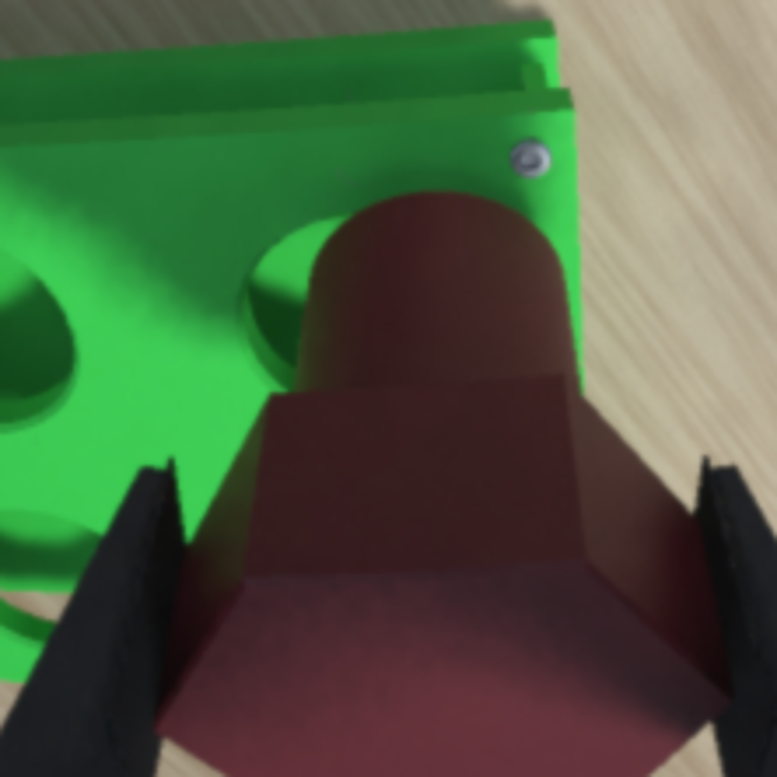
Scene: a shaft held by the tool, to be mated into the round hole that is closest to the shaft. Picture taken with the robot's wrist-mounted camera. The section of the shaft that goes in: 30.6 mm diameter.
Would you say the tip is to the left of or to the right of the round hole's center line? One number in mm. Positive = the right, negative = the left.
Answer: 8.2
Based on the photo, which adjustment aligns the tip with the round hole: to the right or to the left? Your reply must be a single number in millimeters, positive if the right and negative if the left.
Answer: -8.2
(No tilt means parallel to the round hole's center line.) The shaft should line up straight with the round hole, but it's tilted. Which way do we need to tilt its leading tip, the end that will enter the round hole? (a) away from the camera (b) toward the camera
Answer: a
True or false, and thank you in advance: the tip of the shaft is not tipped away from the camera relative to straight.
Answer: True
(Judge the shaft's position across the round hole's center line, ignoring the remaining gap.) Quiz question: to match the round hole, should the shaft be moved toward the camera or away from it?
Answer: Away from it
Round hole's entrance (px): [368, 326]
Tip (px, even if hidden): [437, 287]
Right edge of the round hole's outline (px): [495, 329]
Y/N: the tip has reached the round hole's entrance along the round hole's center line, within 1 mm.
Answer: No
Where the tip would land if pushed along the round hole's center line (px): [436, 262]
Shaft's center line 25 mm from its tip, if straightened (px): [438, 422]
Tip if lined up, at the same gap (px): [366, 352]
